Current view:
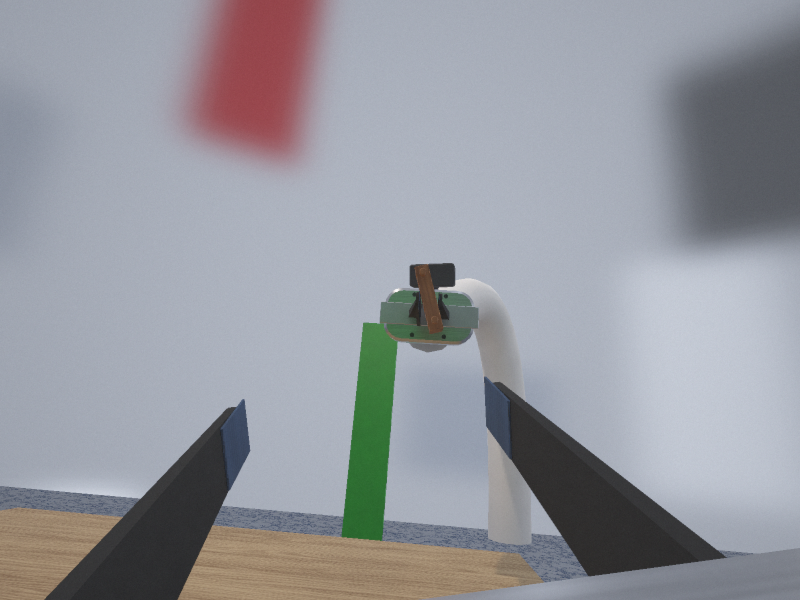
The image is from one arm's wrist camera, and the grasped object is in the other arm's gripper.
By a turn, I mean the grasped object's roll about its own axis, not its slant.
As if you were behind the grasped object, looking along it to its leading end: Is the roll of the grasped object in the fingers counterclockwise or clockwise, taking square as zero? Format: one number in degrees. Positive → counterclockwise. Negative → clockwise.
-16.5

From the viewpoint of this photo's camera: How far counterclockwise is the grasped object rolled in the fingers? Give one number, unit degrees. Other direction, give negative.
16.5
